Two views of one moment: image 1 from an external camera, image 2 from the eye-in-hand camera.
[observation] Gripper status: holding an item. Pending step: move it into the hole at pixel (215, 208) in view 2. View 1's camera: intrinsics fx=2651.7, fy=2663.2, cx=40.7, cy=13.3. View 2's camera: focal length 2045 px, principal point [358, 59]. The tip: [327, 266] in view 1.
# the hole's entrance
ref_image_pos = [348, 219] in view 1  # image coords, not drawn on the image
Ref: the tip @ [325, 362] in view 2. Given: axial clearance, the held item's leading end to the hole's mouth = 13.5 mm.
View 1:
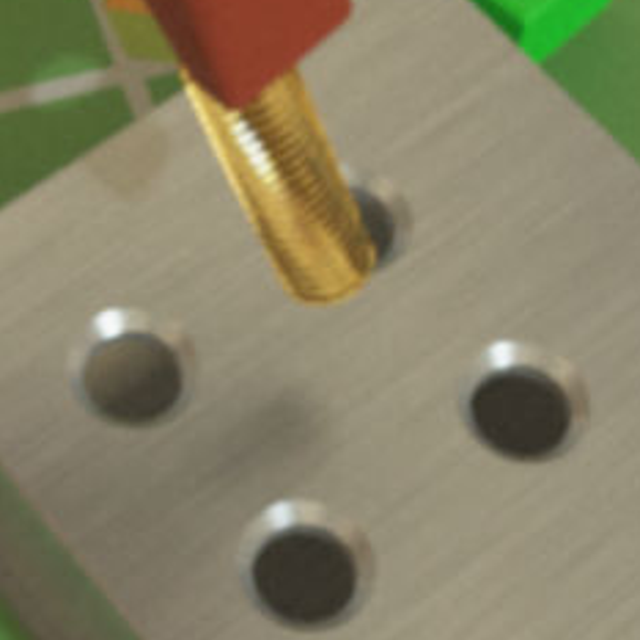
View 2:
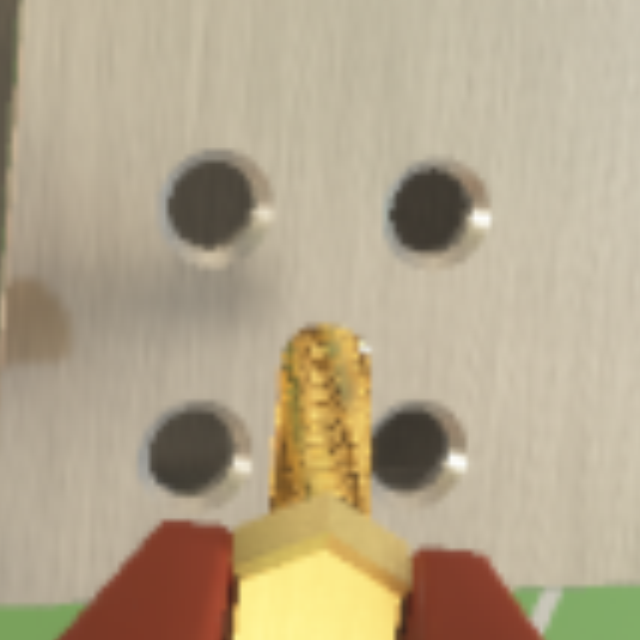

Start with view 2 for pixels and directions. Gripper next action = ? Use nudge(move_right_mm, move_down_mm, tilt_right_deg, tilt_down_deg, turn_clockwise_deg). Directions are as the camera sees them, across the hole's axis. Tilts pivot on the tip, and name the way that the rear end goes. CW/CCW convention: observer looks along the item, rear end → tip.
nudge(-6.3, -11.5, 18, -11, 0)
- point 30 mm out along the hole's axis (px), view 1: [394, 15]
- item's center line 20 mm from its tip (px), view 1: [259, 114]
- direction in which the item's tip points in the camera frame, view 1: [0.32, 0.62, 0.71]
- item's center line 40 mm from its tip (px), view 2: [315, 627]
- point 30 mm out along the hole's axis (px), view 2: [310, 281]
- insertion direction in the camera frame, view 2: [-0.31, -0.12, 0.94]
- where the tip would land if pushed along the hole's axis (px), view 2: [282, 324]
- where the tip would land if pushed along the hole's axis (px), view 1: [309, 348]
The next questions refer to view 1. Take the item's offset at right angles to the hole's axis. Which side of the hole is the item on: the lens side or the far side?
the lens side
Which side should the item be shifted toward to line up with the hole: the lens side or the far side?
the far side
